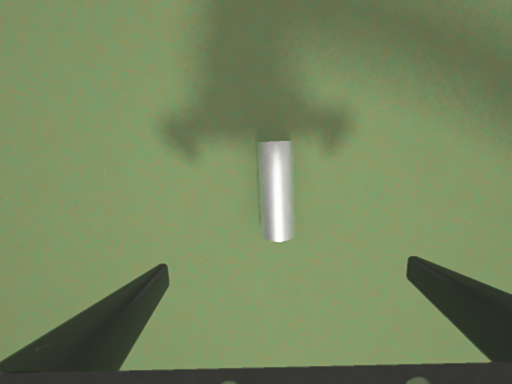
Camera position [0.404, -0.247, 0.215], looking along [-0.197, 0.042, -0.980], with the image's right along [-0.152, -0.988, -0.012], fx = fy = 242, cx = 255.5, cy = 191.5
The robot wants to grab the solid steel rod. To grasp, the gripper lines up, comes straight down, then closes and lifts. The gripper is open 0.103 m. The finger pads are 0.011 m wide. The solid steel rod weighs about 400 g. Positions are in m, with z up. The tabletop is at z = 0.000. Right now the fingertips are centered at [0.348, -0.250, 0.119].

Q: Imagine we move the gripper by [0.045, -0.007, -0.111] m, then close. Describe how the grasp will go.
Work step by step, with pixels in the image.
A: Open fingertips: [212, 155] and [334, 150]
Their height above the table: 0.008 m
Way in: clear.
The fingers overlap it by 0.020 m from their tips.
Width at the pads: 0.028 m
Once gripped, the pads press on it head-on.
Weight: about 400 g
Center of mass: [276, 190], 0.031 m horizontally from the middle of where it's gripped
The pads can hold that.
Answer: It's held firmly, and lifts cleanly.
